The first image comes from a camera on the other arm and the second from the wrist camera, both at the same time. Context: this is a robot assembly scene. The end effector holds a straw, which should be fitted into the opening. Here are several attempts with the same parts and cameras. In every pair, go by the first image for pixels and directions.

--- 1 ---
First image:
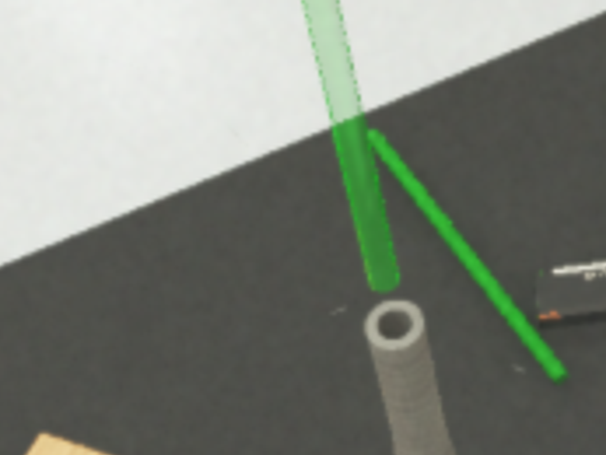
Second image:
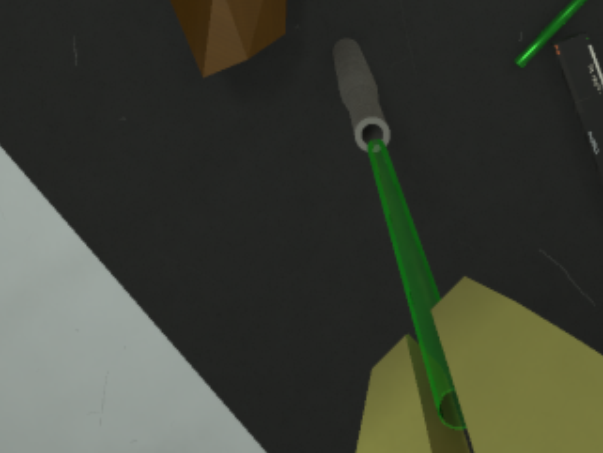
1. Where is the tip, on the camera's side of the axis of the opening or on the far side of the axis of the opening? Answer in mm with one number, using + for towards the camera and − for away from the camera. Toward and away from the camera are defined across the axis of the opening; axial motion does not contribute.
0.0
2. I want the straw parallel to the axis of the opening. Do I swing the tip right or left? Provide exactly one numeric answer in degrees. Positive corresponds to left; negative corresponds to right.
0.0
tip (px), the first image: (384, 279)
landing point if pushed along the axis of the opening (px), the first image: (394, 324)
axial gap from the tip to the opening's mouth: 13.0 mm

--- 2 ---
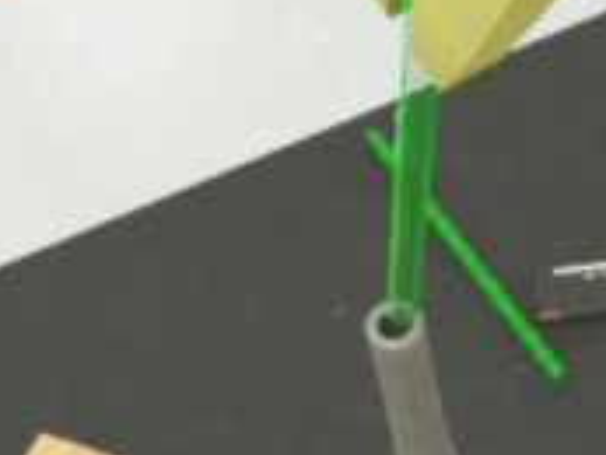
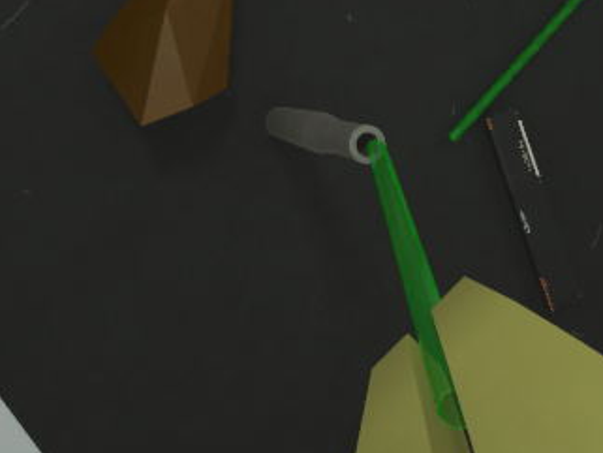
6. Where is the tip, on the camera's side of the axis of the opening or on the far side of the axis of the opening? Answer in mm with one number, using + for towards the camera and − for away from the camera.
-1.5
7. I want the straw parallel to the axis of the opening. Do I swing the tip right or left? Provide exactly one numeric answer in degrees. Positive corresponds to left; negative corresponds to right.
-5.6
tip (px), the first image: (401, 311)
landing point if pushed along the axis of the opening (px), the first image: (402, 314)
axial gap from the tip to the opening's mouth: 0.9 mm
